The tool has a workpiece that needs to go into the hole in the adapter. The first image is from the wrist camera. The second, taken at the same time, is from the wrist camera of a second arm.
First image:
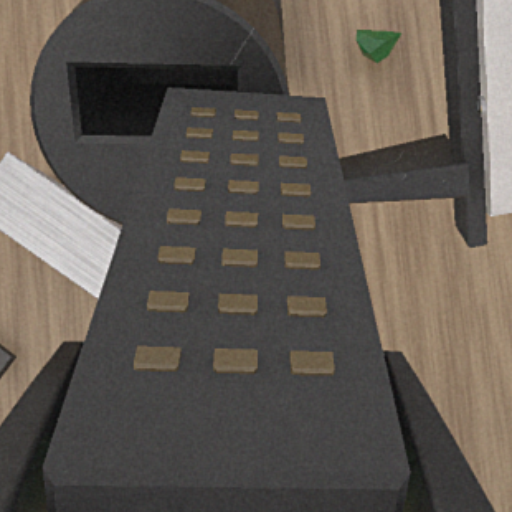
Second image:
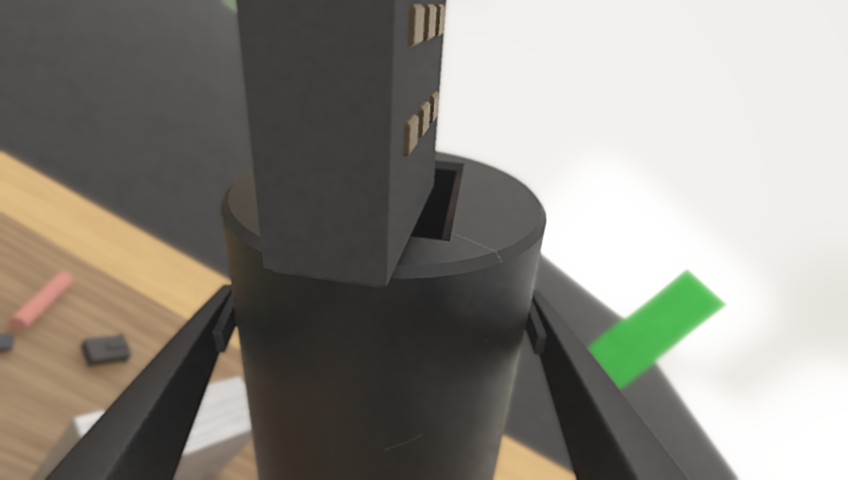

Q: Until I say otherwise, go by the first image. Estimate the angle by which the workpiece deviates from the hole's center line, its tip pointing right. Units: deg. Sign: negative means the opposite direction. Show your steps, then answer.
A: Tip at [246, 123]
50 mm back along its center line: [241, 221]
If it were straight, that would be at [244, 218]
The difference has a component of 2.0 px left
At about 5.67 px/mm, that's 2.0 / 5.67 = 0.4 mm
Its tail end leans asin(0.4 / 50) = 0° that way
Final answer: 0
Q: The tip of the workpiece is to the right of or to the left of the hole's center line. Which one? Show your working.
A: Tip at [246, 123], hole at [158, 105]
Gap along the axis ≈ 1.3 mm
Pushed straight in, it lands at [246, 121]
Its miss has a component of 89.3 px right
Scale that way ≈ 4.39 px/mm
Offset = 89.3 / 4.39 = 20.3 mm
Final answer: Right
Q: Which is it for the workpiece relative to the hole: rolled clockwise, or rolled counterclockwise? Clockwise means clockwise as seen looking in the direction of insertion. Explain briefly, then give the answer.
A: Across its tip, its midline runs from [173, 119] to [317, 127]
Matched to the hole, that would run from [173, 121] to [317, 124]
So it's rolled about 2° clockwise
Final answer: Clockwise
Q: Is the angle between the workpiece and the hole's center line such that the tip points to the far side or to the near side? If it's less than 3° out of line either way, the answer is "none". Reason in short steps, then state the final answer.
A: If it were straight, the workpiece would be seen about 19° from end-on
It's seen about 20° from end-on
Its tail end leans 20 - 19 = 1° to the far side, so its tip points to the near side
Final answer: none
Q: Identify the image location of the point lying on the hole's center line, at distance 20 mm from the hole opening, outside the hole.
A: [148, 135]
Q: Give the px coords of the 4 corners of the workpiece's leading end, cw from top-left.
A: [173, 91], [319, 100], [314, 153], [173, 145]
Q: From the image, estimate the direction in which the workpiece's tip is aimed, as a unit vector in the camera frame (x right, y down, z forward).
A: [-0.07, -0.48, 0.87]
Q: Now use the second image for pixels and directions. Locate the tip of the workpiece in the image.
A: [365, 225]
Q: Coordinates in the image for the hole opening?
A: [408, 189]
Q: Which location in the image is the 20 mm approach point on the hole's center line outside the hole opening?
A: [415, 80]
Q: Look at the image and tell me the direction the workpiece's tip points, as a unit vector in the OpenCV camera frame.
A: [-0.06, 0.89, 0.45]
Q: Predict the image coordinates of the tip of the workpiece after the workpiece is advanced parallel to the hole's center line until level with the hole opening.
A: [365, 232]
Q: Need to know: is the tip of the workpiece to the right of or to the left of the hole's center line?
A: Left
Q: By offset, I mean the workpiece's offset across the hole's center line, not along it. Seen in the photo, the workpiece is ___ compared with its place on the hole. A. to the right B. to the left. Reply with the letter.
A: B
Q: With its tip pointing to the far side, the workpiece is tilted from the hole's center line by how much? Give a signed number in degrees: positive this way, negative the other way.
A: -1
